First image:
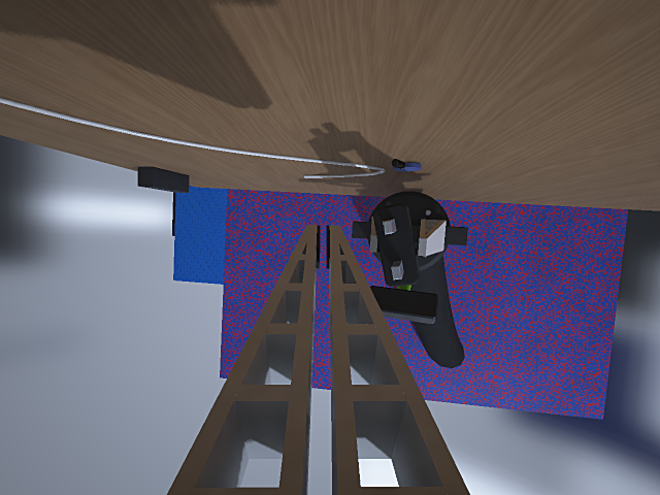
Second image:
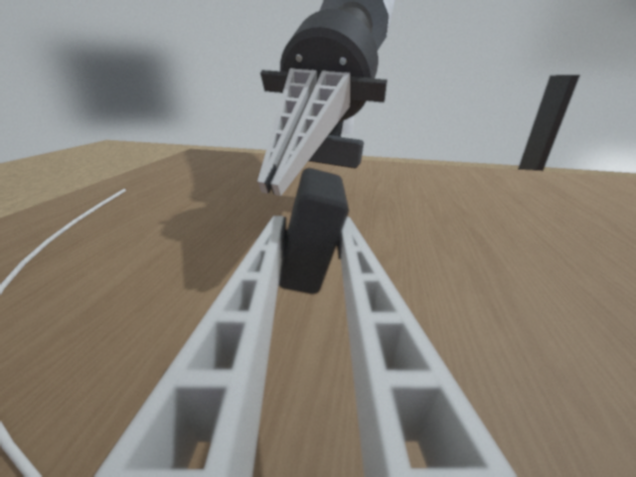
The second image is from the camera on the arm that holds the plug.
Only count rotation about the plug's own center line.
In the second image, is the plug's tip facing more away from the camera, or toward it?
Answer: away

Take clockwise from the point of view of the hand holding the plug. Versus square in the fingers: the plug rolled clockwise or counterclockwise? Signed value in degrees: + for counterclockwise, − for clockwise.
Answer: -14
